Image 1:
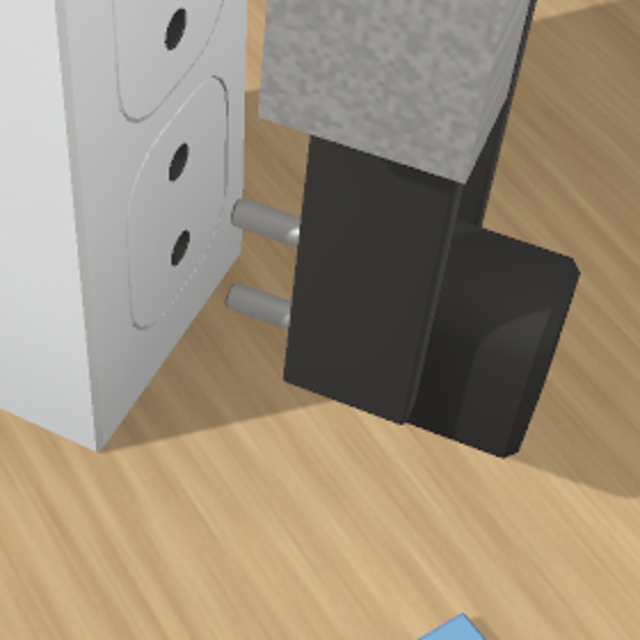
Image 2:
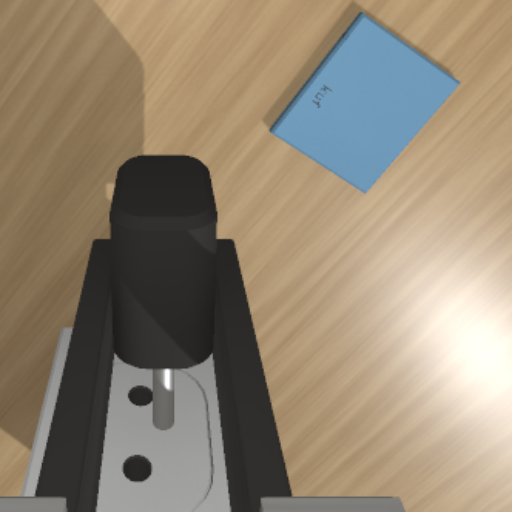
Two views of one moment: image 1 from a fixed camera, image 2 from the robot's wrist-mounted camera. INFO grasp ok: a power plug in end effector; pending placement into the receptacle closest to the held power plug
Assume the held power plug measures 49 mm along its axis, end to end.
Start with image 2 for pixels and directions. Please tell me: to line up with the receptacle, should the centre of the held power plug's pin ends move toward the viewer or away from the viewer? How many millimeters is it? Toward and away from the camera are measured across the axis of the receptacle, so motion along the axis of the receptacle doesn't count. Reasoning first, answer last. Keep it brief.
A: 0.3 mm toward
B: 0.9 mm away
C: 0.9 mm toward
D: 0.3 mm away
Image 2: leading end at [163, 388], receptacle at [139, 429]
Image 1: leading end at [232, 253], receptacle at [179, 206]
Let g be the gap along the axis, d the offset away from image 2's camera, and s the offset to the right in image 2
s ≈ 4.6 mm
In image 2 it looks 8.2 mm out along the axis: 0.67 g + 0.74 d - 0.02 s = 8.2
In image 1 it looks 9.9 mm out along the axis: 0.94 g + 0.25 d - 0.23 s = 9.9
Solving: g = 11.4 mm, d = 0.9 mm
So: C

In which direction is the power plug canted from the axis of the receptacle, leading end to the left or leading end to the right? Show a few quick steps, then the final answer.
Leading end at [163, 388]
30 mm back along its center line: [163, 267]
If it were straight, that would be at [174, 270]
The difference has a component of 10.8 px to the left
At about 4.9 px/mm, that's 10.8 / 4.9 = 2.2 mm
Its rear end leans asin(2.2 / 30) = 4° that way, so its leading end points to the right
So: right

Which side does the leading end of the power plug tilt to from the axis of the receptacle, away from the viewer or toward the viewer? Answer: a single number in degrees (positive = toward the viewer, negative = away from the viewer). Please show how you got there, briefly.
If it were straight, the power plug would be seen about 46° from end-on
It's seen about 48° from end-on
Its rear end leans 48 - 46 = 2° away from the viewer, so its leading end points toward the viewer
So: 2

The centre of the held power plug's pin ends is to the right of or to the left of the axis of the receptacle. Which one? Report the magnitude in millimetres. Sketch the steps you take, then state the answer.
Leading end at [163, 388], receptacle at [139, 429]
Gap along the axis ≈ 11.6 mm
Pushed straight in, it lands at [159, 428]
Its miss has a component of 20.4 px to the right
Scale that way ≈ 4.46 px/mm
Offset = 20.4 / 4.46 = 4.6 mm
So: right, 4.6 mm

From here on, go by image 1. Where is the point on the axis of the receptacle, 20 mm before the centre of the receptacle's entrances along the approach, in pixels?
[296, 251]

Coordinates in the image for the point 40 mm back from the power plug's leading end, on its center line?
[488, 343]

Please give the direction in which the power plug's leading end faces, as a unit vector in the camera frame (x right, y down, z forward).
[-0.90, -0.33, 0.28]

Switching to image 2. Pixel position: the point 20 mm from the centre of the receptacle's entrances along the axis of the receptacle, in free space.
[144, 356]

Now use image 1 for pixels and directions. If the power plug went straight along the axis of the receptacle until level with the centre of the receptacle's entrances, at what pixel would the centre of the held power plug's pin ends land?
[165, 227]

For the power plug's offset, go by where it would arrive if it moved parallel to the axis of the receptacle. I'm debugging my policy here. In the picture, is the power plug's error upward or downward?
Downward

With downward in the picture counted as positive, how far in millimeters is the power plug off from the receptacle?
+3.8 mm

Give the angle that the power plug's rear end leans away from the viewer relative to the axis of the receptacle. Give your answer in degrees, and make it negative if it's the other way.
4

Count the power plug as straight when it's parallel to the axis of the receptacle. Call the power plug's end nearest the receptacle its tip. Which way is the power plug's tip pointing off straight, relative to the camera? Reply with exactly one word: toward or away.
toward

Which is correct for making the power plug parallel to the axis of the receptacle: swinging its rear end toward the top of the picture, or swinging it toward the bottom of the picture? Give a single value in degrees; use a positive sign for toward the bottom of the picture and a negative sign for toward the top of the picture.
2

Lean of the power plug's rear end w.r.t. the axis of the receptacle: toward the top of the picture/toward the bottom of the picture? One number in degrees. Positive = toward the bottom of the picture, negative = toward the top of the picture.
-2
